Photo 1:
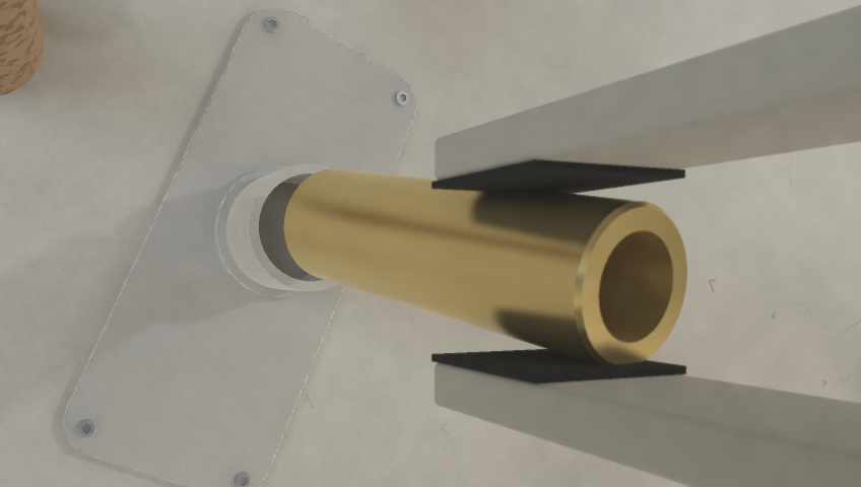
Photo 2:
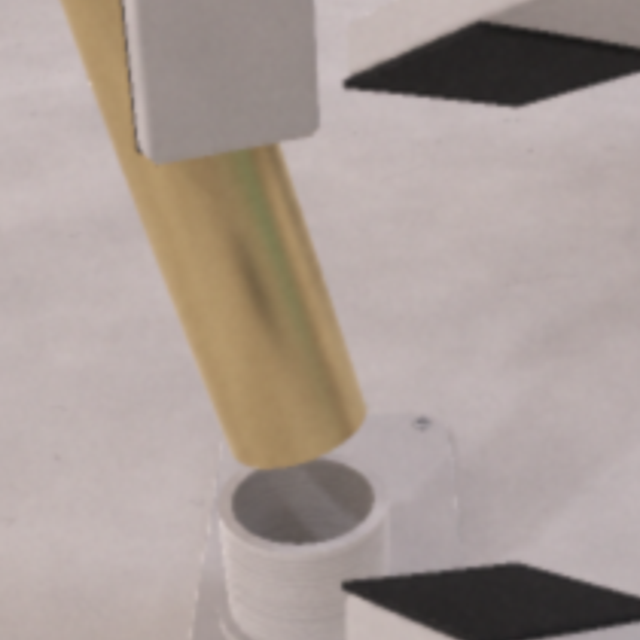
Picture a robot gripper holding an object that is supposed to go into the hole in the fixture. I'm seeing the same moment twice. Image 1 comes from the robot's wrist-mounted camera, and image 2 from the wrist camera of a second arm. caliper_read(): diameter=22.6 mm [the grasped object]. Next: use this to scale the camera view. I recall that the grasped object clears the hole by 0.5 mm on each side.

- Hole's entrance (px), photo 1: (312, 227)
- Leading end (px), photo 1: (333, 224)
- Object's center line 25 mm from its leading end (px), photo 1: (405, 238)
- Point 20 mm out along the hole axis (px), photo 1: (343, 222)
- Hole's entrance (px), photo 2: (302, 499)
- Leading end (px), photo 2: (297, 426)
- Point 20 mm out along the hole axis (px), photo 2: (295, 396)
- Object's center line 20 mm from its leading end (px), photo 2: (257, 316)
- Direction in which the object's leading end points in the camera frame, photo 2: [0.29, 0.87, 0.40]
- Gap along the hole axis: 14.4 mm
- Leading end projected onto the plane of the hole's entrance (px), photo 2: (302, 499)
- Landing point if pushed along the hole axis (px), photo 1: (311, 227)
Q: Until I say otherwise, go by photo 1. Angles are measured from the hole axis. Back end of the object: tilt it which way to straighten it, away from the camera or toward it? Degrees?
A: Toward the camera, 11°
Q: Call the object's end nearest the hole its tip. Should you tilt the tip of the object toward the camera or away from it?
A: away
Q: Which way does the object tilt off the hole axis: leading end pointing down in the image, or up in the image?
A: Up
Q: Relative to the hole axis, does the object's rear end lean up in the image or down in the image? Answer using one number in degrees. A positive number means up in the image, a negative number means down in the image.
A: -10
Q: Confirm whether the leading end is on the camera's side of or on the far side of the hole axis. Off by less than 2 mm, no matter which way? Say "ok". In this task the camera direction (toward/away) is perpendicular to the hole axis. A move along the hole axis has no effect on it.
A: ok
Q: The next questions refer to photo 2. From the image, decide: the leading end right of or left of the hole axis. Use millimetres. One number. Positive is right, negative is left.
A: 0.0
